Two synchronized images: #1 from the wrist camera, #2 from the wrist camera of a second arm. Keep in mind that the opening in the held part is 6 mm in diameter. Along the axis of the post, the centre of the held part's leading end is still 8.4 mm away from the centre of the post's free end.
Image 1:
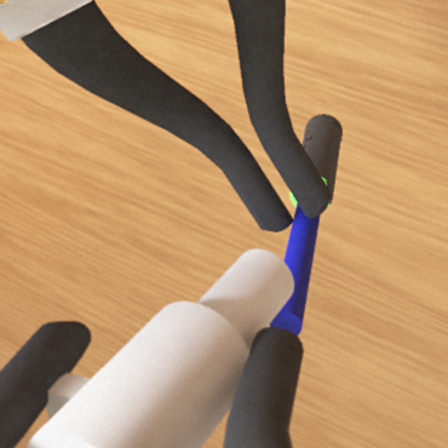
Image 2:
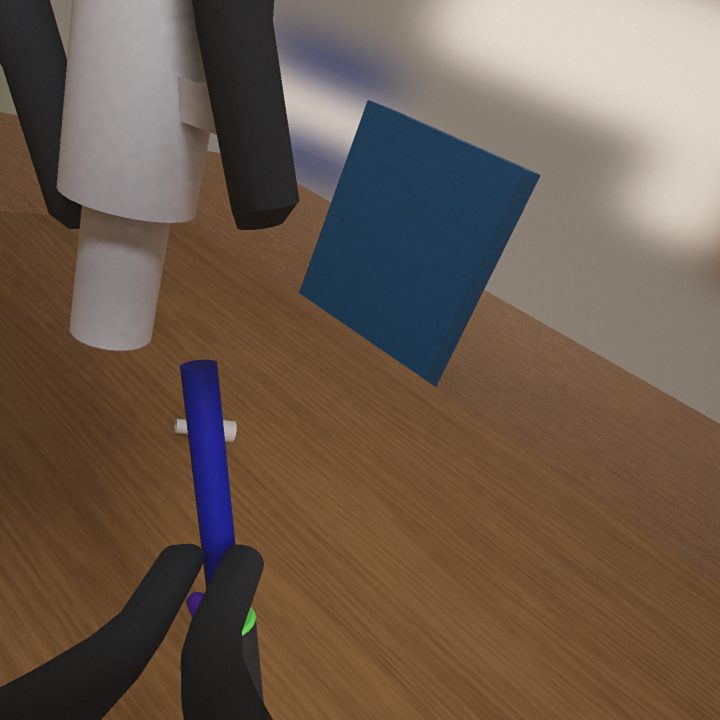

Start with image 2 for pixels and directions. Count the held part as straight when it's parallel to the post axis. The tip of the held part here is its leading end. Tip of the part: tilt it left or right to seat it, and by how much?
Right by 14.3°
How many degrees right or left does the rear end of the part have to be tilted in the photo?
14.3° left.
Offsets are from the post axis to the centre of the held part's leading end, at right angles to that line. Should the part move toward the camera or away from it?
away
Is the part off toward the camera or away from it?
toward
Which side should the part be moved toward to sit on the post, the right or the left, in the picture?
right
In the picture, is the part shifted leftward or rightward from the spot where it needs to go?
It's shifted leftward.
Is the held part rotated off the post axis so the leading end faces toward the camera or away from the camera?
away
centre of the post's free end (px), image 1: (285, 325)
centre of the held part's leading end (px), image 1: (266, 275)
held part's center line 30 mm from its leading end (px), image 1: (140, 421)
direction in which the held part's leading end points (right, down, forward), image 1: [0.37, -0.35, 0.86]
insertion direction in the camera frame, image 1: [0.03, -0.35, 0.93]
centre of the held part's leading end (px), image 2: (111, 334)
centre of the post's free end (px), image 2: (198, 364)
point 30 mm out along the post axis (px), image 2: (176, 158)
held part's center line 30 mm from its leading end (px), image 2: (144, 84)
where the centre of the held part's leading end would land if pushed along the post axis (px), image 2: (120, 397)
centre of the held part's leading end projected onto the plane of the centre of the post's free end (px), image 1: (274, 245)
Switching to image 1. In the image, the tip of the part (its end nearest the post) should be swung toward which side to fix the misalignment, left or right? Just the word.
left
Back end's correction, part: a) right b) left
a
